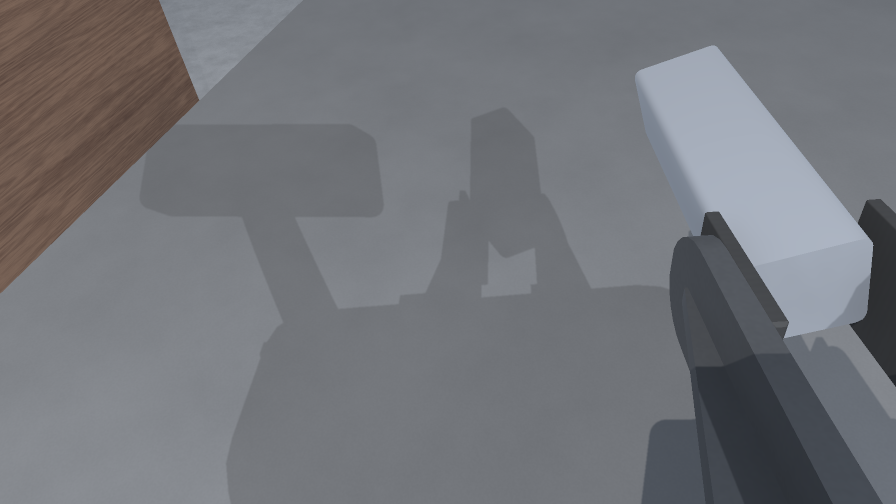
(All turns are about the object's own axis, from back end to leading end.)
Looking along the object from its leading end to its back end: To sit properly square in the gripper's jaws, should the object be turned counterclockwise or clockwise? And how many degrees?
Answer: Counterclockwise, 16°

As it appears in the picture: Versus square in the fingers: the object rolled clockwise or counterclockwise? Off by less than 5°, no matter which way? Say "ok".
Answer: Counterclockwise
